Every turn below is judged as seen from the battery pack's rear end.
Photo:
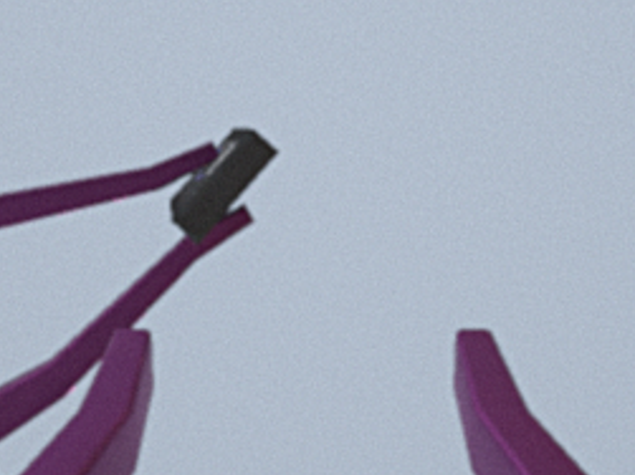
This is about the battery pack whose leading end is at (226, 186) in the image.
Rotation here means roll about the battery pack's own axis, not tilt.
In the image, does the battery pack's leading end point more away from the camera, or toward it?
toward
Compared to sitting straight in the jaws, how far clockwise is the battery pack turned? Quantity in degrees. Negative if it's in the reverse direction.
20
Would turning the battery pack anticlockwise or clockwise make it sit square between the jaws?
anticlockwise
